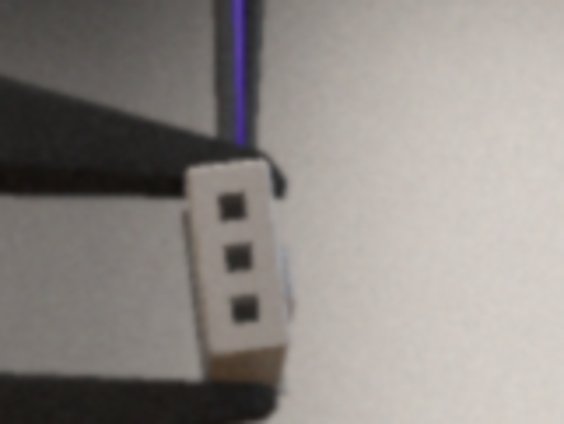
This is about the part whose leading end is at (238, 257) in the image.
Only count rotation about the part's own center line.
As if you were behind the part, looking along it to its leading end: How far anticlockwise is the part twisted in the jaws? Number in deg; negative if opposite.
-9

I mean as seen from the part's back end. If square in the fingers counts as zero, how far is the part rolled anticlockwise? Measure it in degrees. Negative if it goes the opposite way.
-9
